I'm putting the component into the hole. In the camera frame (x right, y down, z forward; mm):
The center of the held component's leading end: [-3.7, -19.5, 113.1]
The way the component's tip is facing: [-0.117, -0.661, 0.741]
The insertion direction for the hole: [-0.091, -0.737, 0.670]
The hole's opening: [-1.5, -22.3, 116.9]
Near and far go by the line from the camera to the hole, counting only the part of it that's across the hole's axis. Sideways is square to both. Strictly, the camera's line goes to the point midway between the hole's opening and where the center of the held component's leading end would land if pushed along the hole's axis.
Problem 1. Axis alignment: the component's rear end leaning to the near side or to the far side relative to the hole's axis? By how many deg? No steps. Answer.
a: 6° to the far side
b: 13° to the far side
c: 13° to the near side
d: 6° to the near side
d
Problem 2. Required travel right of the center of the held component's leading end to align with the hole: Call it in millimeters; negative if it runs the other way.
+2.5
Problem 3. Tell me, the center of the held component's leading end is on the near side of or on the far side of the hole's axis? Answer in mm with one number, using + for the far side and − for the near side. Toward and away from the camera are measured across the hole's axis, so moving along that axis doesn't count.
-1.1
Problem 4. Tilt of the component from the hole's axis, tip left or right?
Left
